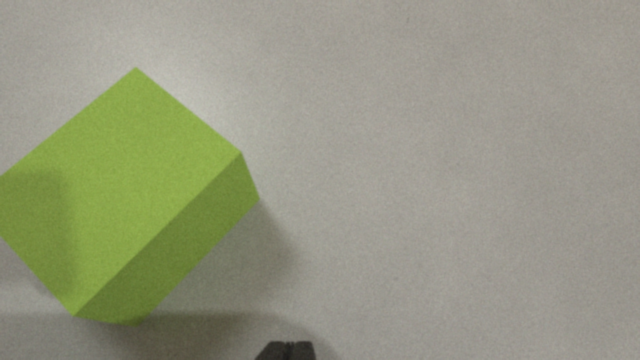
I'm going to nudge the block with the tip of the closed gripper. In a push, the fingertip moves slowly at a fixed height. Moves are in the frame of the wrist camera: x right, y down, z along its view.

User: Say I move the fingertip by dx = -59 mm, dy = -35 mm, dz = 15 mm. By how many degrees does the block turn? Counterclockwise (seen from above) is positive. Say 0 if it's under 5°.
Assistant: -40
